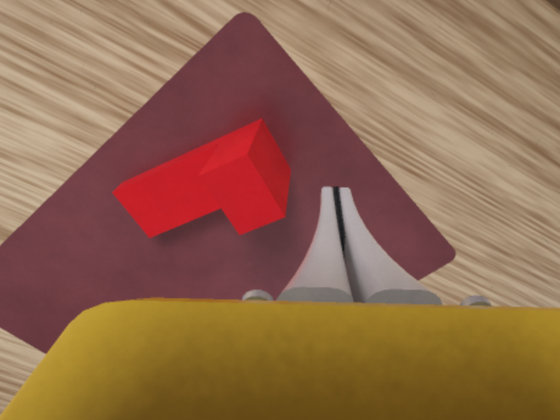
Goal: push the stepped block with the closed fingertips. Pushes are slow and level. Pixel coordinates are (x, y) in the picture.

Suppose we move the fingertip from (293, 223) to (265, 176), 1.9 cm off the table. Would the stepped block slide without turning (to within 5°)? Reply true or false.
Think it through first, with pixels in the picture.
In the picture, it goes mostly up.
The center of mass is at (221, 179).
The push's line passes right of the center of mass.
Pushing up, right of the center of mass, turns it counterclockwise.
Answer: false
